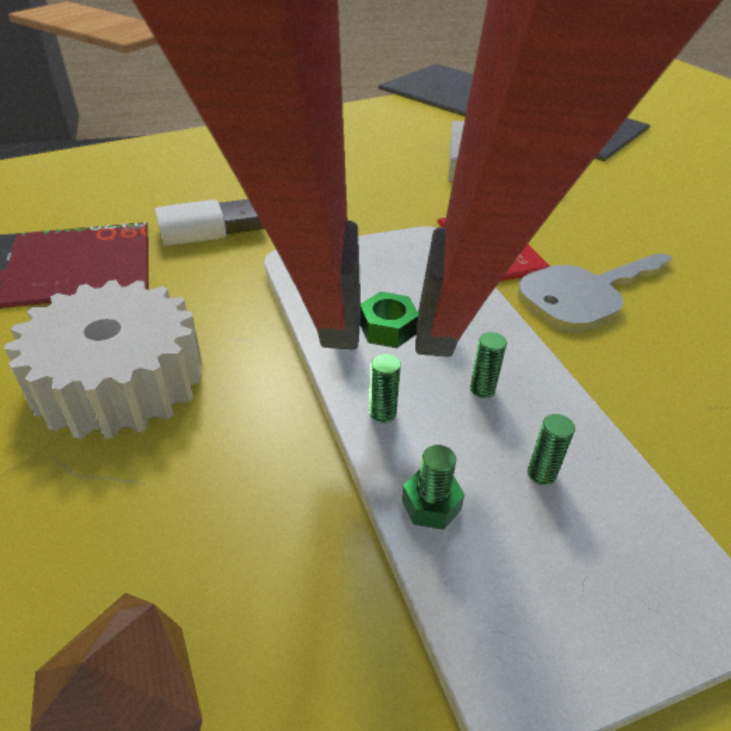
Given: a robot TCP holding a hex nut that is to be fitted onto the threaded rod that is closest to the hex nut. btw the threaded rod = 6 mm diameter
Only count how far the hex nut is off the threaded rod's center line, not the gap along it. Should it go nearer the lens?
Yes
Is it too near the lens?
No
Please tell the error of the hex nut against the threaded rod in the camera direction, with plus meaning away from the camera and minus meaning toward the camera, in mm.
+1 mm
